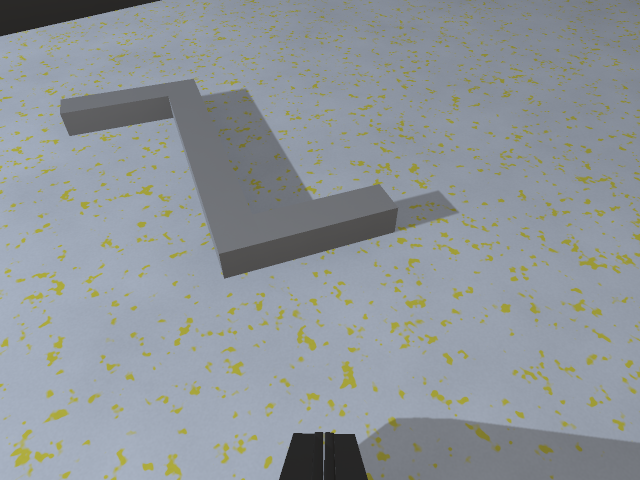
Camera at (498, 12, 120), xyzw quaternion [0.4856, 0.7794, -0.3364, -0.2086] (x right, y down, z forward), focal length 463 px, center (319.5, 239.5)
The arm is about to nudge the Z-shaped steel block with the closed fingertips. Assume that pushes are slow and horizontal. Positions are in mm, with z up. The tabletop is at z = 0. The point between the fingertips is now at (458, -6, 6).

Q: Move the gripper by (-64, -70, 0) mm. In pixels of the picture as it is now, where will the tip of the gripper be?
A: (231, 219)

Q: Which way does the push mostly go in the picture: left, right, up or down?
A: up

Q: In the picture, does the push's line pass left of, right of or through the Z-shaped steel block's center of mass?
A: Through it

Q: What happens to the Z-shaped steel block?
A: It slides along with almost no turn.

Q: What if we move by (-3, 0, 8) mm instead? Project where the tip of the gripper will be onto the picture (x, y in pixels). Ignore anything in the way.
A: (331, 437)

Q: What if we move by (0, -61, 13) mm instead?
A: (114, 335)
